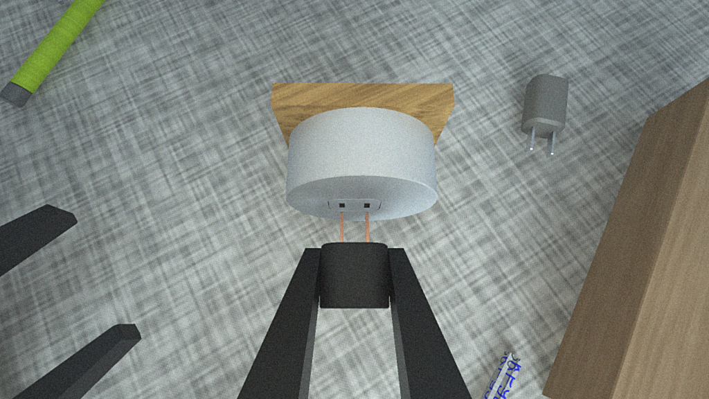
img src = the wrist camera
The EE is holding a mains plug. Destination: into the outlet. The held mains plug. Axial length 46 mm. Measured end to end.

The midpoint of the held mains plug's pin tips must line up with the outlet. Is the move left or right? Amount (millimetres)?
0.0 mm

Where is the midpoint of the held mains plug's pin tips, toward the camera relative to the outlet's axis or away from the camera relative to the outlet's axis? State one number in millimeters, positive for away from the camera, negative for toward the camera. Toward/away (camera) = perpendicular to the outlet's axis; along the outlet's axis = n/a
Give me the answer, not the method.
0.0

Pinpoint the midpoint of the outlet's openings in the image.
(354, 205)

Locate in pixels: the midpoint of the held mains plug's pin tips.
(354, 213)

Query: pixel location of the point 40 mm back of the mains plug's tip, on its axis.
(354, 295)

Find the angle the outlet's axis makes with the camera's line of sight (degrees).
73°

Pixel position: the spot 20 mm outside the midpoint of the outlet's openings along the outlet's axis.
(354, 244)

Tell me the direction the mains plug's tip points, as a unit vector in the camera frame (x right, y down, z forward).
[0.00, -0.95, 0.31]

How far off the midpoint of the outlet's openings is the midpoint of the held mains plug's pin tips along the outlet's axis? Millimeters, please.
4.4 mm

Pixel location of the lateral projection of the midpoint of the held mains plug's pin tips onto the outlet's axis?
(354, 213)

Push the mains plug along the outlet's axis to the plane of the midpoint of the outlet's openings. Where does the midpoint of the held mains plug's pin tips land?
(354, 205)
